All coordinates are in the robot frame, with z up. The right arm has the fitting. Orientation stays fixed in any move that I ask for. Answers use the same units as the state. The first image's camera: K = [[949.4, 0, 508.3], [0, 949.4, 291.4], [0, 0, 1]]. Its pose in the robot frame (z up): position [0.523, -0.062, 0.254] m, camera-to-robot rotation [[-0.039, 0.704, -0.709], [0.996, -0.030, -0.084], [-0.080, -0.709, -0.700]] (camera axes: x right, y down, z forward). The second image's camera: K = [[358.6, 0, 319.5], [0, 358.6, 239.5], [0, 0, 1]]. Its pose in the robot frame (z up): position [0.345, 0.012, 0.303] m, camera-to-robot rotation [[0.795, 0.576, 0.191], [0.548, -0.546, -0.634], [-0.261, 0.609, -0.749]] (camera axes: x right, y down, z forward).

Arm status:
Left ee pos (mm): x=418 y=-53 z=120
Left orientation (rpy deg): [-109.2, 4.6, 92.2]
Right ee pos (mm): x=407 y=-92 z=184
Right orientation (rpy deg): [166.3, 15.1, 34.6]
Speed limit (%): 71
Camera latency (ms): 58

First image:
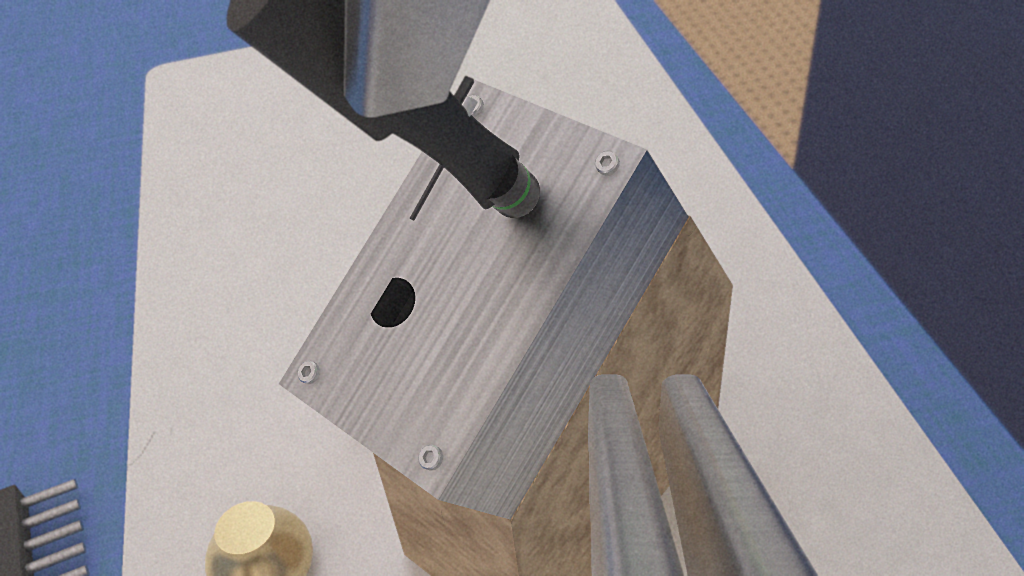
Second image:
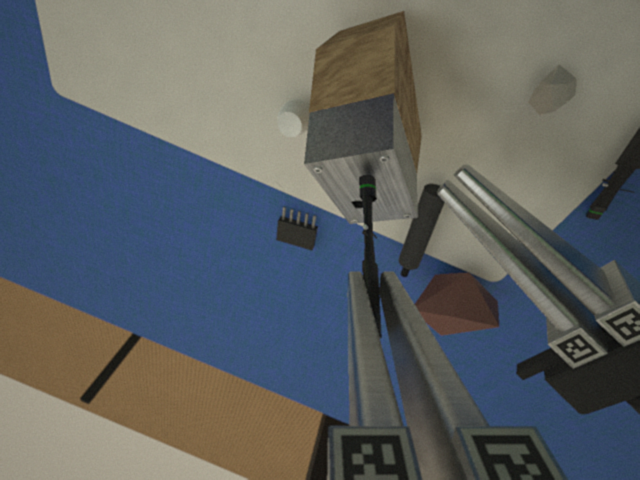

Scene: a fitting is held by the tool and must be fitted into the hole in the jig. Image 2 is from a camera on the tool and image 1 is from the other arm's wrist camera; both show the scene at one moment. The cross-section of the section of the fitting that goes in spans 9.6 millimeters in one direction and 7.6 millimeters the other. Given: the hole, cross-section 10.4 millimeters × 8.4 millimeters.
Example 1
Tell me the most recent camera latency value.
58 ms

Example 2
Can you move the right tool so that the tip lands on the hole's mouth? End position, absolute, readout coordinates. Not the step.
x=418 y=-118 z=167
